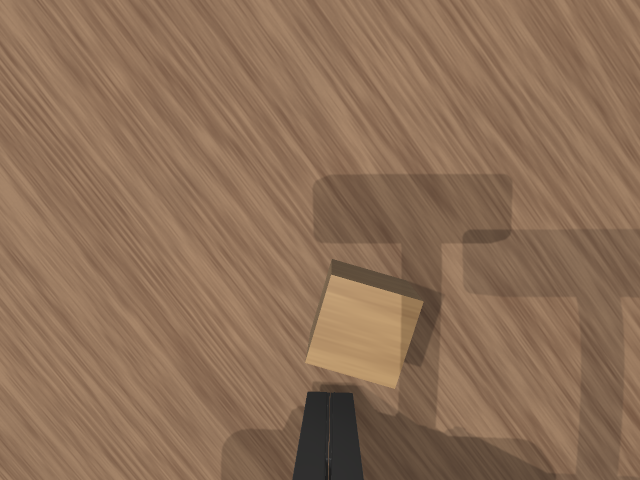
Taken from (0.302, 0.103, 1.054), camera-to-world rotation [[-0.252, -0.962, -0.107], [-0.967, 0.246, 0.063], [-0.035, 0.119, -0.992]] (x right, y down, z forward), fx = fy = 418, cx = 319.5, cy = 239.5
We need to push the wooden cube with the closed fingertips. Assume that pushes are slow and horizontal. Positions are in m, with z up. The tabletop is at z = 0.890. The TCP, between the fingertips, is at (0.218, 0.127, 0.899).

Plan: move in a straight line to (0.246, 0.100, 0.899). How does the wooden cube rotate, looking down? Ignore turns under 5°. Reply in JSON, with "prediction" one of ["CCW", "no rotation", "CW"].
{"prediction": "CCW"}

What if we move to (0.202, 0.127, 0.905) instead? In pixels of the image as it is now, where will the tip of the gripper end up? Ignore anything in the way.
(340, 459)

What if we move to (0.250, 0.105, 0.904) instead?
(364, 327)
